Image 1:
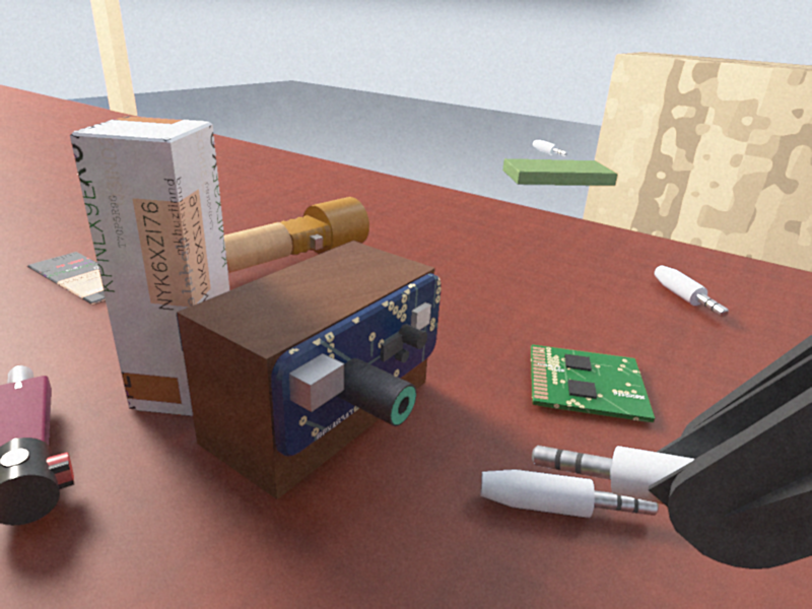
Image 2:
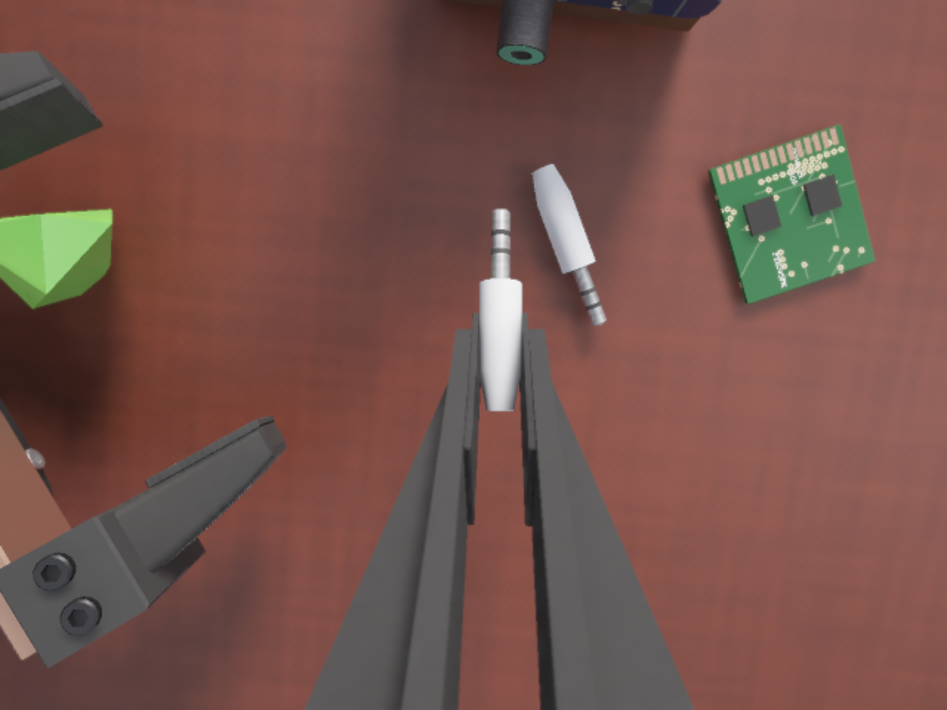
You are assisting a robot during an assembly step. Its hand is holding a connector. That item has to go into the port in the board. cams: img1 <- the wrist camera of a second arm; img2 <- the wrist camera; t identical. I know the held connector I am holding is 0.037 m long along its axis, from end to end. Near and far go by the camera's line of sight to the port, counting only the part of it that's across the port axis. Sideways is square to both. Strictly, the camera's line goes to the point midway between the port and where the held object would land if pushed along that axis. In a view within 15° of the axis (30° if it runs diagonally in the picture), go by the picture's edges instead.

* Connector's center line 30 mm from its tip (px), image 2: (500, 370)
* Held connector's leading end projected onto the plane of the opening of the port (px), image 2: (521, 47)
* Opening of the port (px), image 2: (521, 55)
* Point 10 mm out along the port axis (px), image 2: (514, 110)
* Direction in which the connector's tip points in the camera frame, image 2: [0.01, -0.99, 0.12]
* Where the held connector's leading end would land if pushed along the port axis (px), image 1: (403, 392)
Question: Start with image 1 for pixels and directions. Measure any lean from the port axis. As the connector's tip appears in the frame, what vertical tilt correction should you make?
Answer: Tip tilted up
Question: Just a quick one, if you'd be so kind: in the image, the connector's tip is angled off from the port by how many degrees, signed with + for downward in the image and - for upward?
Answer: +15°
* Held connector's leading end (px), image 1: (534, 455)
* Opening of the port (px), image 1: (403, 405)
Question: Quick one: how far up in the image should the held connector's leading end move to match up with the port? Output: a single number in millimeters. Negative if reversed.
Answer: -2
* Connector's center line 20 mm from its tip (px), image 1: (654, 477)
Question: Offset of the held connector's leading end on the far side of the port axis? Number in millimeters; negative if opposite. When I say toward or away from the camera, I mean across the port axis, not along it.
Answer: -3
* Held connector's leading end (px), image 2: (500, 210)
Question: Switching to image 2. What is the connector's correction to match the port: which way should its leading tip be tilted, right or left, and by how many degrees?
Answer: Right, 7 degrees
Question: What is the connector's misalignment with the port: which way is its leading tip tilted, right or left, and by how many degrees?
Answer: Left, 7 degrees
